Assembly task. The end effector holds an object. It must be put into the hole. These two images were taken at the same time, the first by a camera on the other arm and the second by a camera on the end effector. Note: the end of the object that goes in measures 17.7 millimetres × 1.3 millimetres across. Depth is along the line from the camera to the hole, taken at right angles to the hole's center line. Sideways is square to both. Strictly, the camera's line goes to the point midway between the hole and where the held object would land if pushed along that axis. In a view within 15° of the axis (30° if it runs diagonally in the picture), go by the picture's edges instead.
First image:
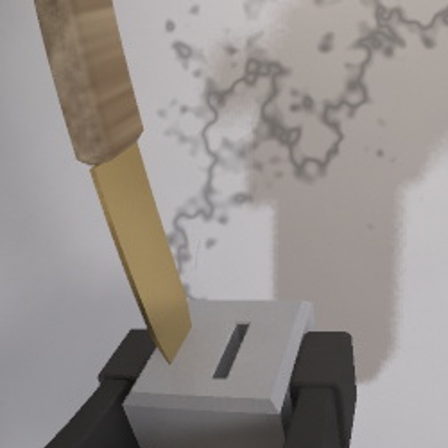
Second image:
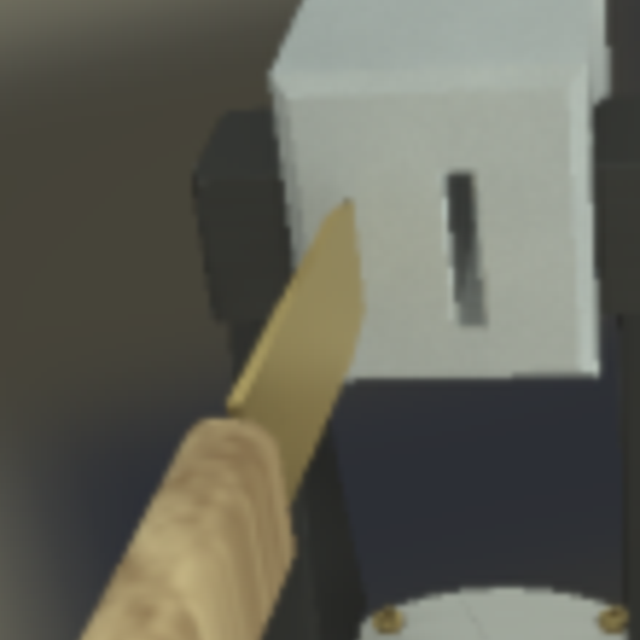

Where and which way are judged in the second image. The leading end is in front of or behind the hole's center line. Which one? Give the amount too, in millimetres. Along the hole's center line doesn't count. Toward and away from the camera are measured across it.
Behind, 2.9 mm
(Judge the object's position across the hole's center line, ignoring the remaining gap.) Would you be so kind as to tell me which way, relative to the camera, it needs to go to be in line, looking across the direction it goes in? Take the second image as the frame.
Toward the camera
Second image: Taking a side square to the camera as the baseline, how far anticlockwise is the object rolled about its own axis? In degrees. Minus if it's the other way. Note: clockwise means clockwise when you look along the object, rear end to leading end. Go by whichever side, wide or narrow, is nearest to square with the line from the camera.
28
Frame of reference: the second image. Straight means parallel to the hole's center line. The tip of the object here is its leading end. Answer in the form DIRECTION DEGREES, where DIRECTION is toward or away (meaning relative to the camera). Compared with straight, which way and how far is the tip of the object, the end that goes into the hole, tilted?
toward 2
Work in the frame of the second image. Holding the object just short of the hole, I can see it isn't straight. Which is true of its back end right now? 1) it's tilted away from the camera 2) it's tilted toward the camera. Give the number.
1
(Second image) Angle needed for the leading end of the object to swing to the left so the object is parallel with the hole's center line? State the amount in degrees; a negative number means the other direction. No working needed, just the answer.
6
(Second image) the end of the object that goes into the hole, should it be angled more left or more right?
left
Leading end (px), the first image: (180, 344)
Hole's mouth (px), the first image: (231, 348)
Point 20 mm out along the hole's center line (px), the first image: (213, 267)
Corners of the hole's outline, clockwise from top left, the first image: (236, 323), (249, 323), (225, 377), (211, 377)
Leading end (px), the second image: (356, 254)
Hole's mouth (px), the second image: (464, 253)
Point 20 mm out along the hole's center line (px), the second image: (448, 344)
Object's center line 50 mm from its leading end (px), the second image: (232, 516)
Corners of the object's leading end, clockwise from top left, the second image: (347, 198), (352, 198), (365, 308), (360, 308)
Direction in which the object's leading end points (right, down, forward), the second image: [0.16, -0.63, 0.76]
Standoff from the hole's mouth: 0.4 mm
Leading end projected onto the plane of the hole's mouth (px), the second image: (356, 252)
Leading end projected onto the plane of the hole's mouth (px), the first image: (181, 346)
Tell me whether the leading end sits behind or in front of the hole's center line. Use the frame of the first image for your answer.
Behind
